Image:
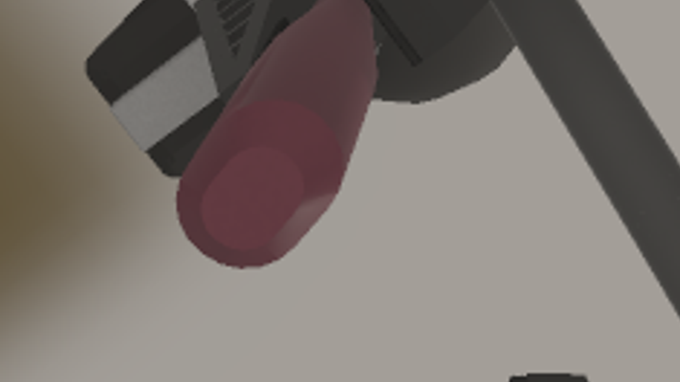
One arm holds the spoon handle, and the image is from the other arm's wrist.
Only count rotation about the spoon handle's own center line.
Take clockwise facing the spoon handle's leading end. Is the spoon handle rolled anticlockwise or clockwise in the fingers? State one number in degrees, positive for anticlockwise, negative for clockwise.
+14
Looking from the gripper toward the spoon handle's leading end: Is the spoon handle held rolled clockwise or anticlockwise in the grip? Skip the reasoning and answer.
clockwise
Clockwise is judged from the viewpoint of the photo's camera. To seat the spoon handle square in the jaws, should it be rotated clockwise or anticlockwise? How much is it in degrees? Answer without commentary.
14 deg clockwise
